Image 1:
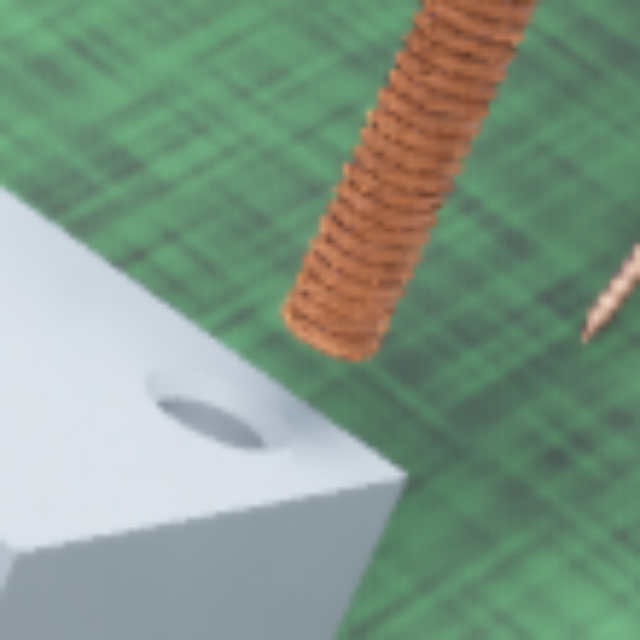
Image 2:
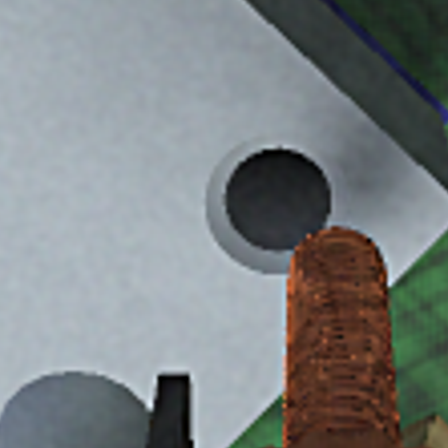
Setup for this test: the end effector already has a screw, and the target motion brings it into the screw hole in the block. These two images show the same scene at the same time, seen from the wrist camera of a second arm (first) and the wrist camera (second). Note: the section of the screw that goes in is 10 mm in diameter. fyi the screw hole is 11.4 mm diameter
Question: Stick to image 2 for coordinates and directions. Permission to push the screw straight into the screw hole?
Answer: No. Swing the screw's rear end 4° to the near side, pivoting on its tip. Shift the screw 6.1 mm left and 3.1 mm to the near side. Then guide it straight in.
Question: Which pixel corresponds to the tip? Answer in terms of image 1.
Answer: (327, 333)
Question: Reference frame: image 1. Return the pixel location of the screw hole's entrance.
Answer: (218, 410)
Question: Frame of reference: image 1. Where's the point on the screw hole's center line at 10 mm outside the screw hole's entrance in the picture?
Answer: (256, 319)
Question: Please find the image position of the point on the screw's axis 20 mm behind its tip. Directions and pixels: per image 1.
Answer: (412, 148)
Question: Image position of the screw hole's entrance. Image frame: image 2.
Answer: (278, 205)
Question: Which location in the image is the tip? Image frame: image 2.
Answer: (337, 270)
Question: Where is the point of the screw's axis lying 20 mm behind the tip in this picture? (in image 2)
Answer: (339, 354)
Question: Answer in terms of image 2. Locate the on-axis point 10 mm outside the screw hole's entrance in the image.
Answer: (276, 233)
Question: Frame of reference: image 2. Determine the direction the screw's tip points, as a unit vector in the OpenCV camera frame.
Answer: [-0.03, -0.44, 0.90]
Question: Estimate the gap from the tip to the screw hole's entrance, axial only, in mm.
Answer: 12.2
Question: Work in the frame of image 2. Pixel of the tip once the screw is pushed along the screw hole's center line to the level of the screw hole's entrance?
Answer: (335, 234)
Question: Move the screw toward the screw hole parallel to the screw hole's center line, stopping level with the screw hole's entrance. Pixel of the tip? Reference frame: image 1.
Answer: (279, 443)
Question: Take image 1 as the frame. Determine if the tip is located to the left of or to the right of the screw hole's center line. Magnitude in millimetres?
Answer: 6.6 mm right
